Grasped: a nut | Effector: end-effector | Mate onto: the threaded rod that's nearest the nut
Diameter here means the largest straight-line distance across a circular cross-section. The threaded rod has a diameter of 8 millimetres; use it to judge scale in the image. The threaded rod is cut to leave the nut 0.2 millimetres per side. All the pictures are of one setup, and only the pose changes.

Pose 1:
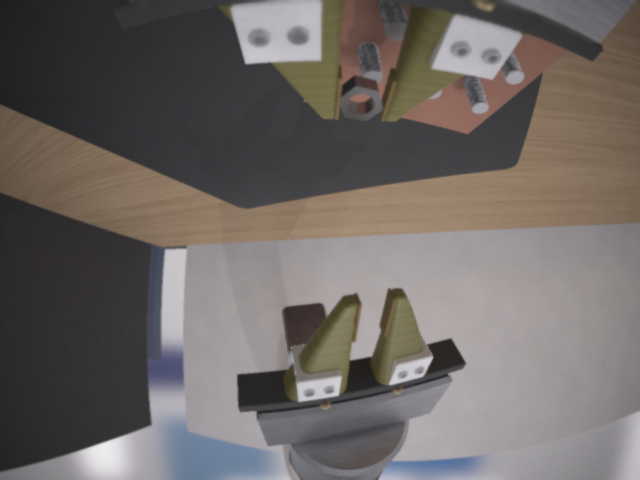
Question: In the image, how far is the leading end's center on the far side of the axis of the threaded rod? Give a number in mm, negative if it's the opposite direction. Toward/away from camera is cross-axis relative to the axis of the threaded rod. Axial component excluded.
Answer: -3.2
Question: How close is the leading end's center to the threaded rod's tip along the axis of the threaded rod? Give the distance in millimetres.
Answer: 9.1 mm

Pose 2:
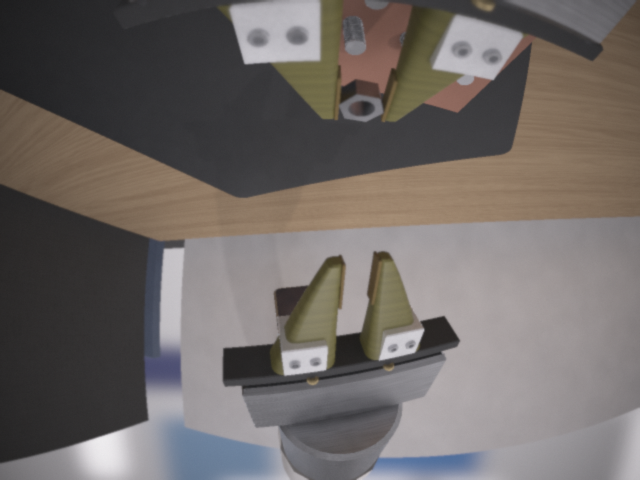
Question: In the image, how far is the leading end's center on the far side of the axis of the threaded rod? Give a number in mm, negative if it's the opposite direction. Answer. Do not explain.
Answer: 0.0
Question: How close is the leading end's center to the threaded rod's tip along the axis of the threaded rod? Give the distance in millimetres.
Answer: 22.7 mm

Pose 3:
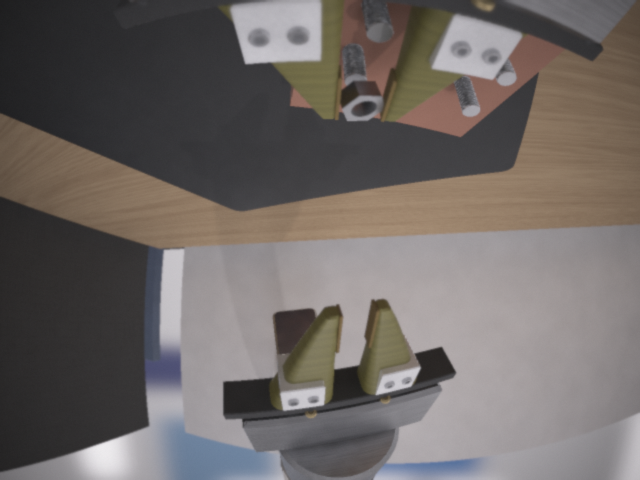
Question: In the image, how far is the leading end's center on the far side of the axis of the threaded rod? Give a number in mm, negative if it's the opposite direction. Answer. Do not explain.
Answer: -1.8
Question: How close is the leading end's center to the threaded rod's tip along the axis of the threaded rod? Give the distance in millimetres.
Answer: 6.8 mm

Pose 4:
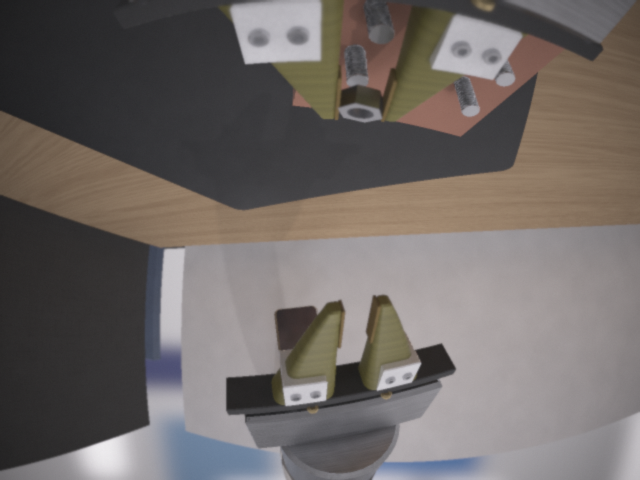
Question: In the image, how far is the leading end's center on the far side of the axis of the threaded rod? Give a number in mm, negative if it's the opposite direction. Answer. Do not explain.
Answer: -4.3
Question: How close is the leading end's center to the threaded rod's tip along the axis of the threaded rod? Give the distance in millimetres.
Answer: 9.7 mm

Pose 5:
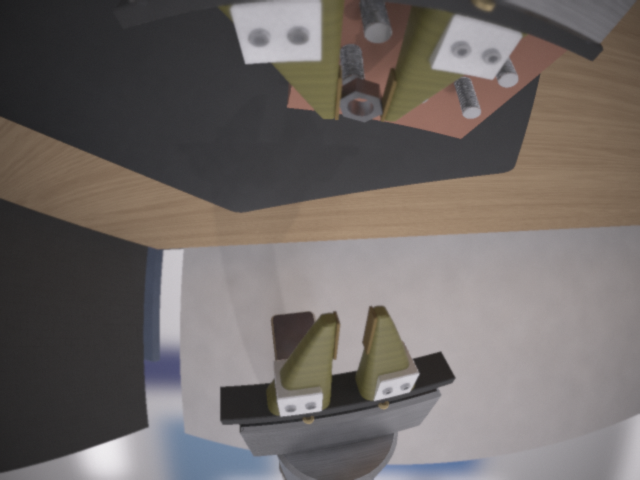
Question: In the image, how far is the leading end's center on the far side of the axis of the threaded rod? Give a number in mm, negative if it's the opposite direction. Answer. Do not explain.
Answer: 0.4
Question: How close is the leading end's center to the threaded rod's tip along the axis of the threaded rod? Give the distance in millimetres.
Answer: 4.1 mm

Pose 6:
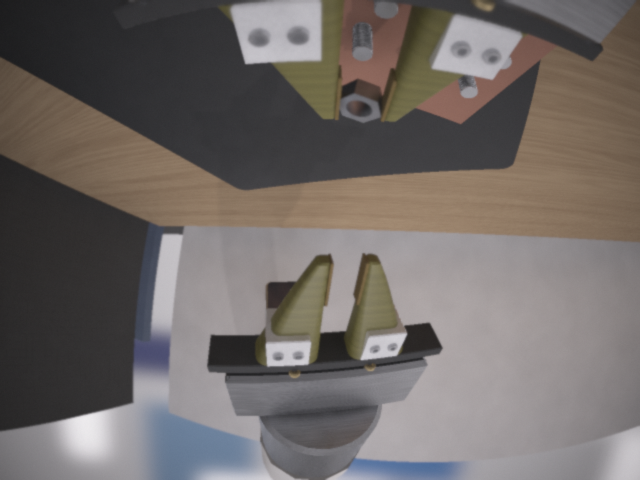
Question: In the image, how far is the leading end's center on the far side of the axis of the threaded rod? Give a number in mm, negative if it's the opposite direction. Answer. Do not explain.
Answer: -3.2
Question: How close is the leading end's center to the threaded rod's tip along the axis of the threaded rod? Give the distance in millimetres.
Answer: 23.1 mm

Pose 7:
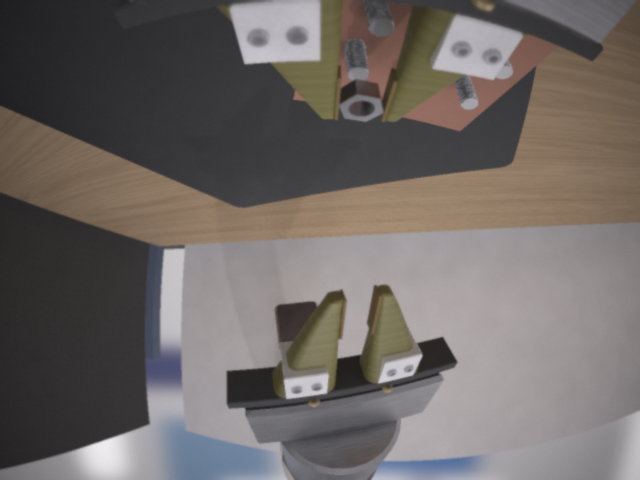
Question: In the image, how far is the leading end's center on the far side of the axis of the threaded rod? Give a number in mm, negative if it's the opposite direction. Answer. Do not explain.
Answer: -3.3
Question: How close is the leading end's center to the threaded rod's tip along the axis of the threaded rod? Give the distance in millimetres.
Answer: 11.6 mm

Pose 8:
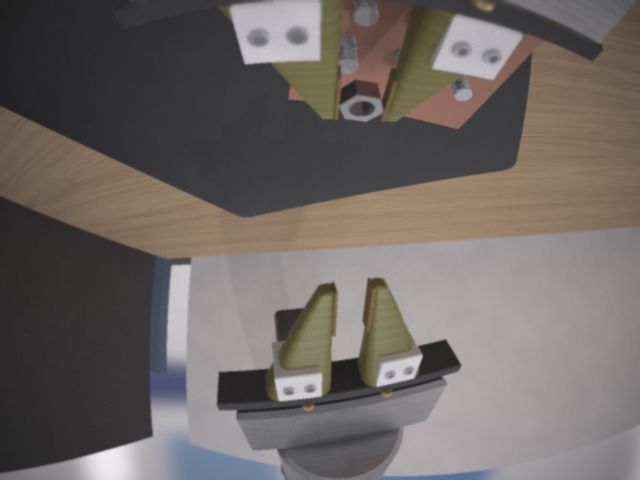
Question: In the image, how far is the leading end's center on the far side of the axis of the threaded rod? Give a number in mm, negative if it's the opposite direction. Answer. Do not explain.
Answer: -1.4
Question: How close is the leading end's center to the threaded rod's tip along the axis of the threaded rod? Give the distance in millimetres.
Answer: 15.0 mm
